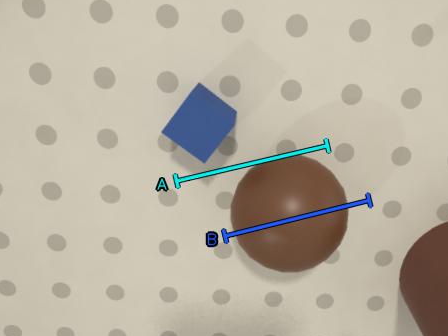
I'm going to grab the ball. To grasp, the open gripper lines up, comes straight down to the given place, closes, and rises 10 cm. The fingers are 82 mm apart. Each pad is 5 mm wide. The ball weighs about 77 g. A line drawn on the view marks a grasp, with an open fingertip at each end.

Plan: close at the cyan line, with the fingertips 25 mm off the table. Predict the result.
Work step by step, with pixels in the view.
Open fingertips: (176, 181) and (327, 145)
Way in: clear.
The fingers overlap it by 20 mm from their tips.
They only catch its edge, so the first finger pushes it aside.
Answer: A finger catches its edge, and pushes it aside.
